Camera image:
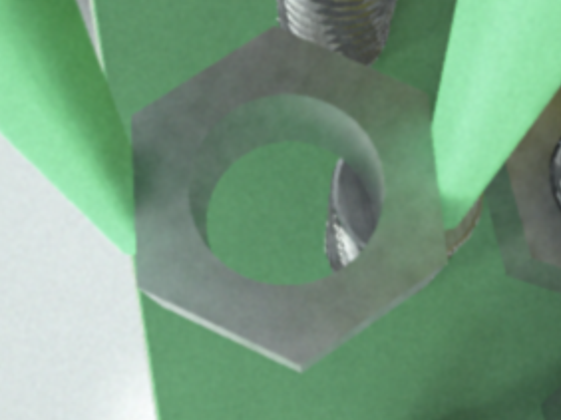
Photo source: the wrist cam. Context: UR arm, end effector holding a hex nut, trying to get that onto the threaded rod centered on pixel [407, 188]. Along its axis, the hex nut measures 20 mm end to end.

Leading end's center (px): (290, 221)
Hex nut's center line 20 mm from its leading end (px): (286, 188)
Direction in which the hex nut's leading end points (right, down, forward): [-0.01, 0.25, 0.97]
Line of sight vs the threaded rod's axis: 16.3°
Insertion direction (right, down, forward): [-0.02, 0.26, 0.97]
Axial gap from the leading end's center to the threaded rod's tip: 2 mm
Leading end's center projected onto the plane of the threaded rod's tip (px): (290, 224)
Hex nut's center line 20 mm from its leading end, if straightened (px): (287, 186)
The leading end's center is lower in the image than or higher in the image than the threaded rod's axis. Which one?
Lower
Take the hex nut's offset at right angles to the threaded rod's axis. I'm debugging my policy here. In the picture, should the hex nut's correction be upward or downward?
Upward
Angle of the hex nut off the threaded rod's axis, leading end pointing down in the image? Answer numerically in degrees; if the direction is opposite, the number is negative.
-0.6
